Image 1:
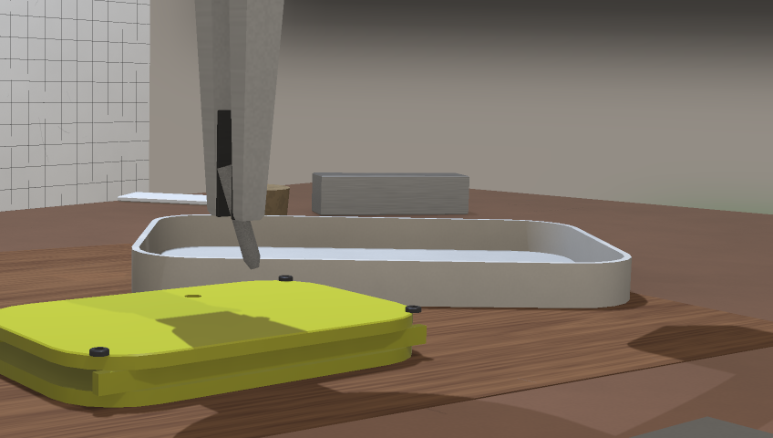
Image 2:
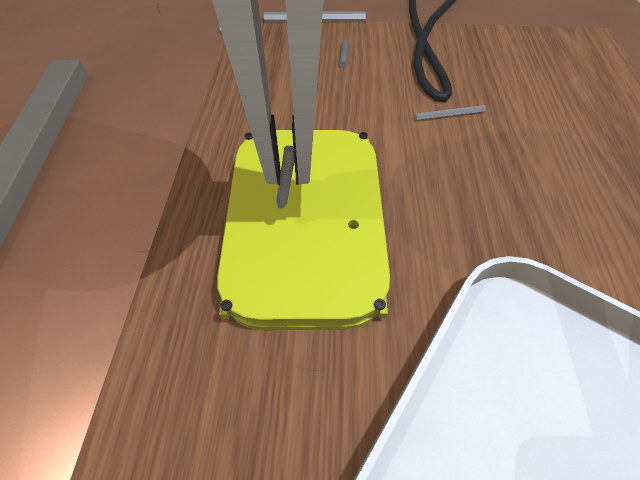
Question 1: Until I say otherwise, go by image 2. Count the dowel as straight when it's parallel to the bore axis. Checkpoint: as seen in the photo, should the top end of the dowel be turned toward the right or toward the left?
left

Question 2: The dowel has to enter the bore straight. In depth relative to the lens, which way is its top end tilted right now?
Away from the lens

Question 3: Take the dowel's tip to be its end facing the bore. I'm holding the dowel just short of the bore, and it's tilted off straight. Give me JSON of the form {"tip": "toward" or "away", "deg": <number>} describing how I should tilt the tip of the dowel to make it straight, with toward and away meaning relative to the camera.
{"tip": "away", "deg": 13}

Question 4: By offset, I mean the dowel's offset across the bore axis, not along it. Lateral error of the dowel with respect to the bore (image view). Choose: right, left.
Left

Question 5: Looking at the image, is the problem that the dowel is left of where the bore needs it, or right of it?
It's left of it.

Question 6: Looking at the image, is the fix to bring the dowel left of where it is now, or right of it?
The fix is to bring it right.
